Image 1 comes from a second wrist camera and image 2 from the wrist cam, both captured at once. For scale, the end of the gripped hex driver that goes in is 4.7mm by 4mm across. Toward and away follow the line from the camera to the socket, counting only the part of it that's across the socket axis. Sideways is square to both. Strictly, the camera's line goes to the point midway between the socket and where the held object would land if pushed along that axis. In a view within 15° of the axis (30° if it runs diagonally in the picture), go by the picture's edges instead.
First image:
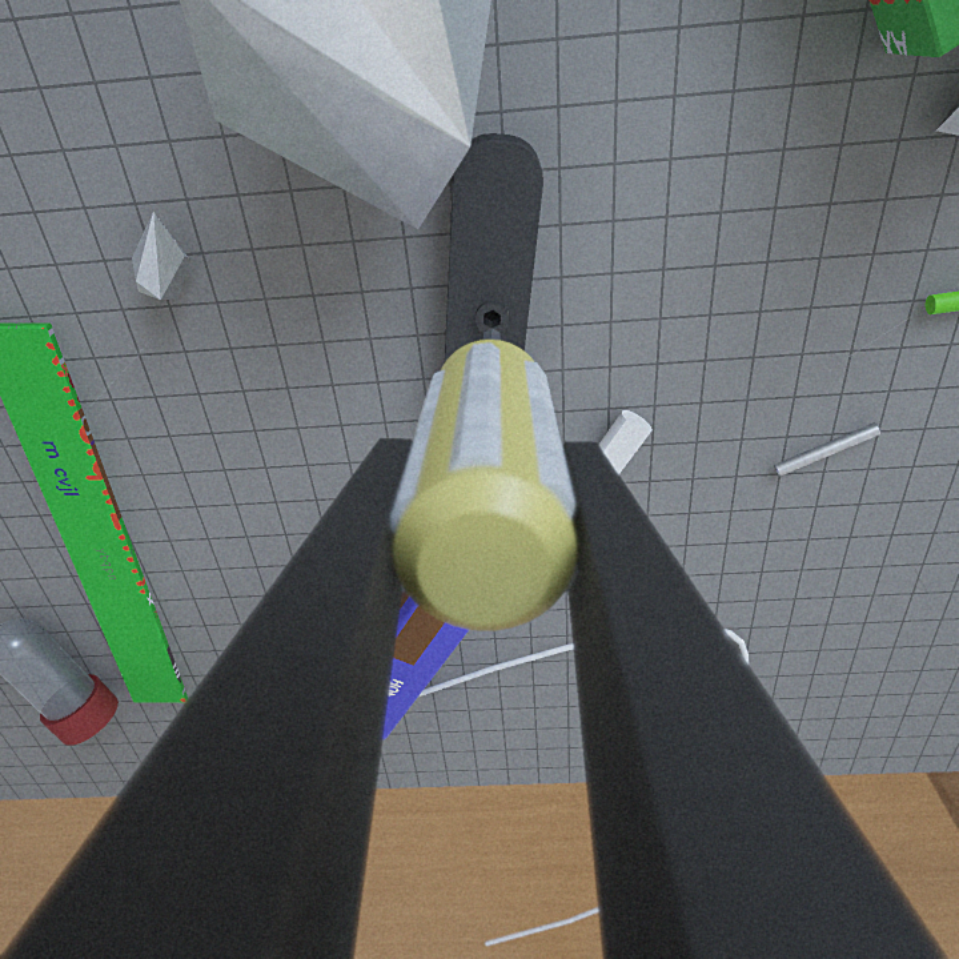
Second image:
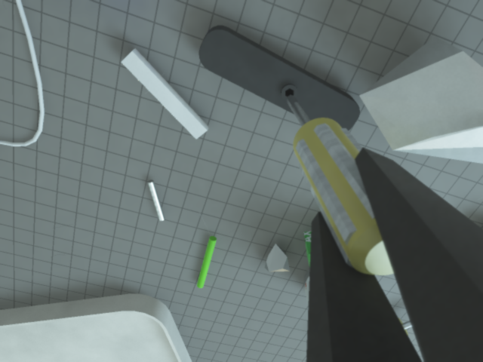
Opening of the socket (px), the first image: (492, 319)
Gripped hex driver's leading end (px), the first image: (491, 337)
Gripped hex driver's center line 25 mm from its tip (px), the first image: (490, 364)
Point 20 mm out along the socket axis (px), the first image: (491, 349)
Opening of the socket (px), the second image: (289, 93)
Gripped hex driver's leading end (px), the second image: (290, 98)
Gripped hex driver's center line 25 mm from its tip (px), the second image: (304, 120)
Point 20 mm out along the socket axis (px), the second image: (294, 106)
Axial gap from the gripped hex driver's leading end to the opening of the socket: 10 mm
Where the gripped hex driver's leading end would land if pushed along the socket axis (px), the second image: (288, 92)
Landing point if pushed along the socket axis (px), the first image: (491, 322)
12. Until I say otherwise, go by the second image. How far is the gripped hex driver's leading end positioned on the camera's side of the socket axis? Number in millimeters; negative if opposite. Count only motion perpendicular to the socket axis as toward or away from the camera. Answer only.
1
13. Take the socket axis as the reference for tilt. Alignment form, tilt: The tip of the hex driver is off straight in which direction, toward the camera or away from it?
The tip is off straight by 5.9° toward the camera.
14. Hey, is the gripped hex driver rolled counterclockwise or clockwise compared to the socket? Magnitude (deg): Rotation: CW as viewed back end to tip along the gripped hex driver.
3.5° counterclockwise
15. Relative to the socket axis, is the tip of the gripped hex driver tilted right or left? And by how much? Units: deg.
6.1° left
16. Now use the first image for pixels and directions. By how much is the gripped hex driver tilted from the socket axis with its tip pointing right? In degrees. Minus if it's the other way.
0.3
